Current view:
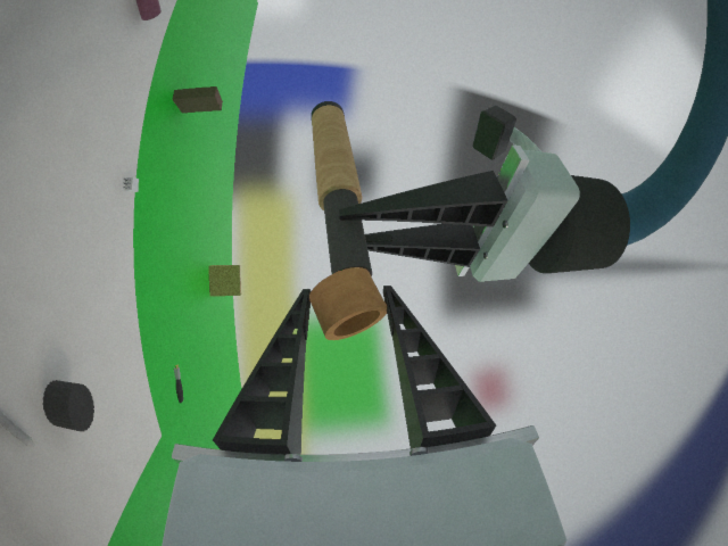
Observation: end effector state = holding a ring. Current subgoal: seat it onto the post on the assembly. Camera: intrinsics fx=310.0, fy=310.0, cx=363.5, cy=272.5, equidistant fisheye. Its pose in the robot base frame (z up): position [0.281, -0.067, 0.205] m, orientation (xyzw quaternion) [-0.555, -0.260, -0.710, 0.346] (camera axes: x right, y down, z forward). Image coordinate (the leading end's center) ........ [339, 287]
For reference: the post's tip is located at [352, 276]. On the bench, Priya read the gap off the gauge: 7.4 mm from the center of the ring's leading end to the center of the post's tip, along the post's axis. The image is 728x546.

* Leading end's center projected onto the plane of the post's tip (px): [338, 274]
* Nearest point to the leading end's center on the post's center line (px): [354, 288]
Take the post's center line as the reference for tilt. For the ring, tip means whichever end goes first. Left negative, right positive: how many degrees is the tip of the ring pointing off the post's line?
-16°
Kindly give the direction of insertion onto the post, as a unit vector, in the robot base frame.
[-0.36, 0.93, -0.02]
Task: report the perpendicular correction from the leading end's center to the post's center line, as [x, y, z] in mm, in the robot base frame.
[2.5, 1.1, 8.2]
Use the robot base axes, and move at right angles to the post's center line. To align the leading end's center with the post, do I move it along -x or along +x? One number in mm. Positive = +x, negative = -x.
2.5
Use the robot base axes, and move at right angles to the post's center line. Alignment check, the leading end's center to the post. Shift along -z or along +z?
+z
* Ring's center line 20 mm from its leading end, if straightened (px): [344, 323]
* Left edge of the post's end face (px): [332, 279]
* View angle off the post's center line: 61 degrees
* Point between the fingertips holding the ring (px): [347, 290]
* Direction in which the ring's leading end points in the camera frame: [-0.42, -0.80, 0.43]
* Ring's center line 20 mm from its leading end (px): [355, 320]
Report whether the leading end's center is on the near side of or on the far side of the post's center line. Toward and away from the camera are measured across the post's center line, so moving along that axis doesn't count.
Near side
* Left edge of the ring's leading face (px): [309, 299]
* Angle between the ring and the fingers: 34 degrees
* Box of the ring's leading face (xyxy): [308, 267, 369, 304]
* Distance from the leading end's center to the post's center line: 8.7 mm
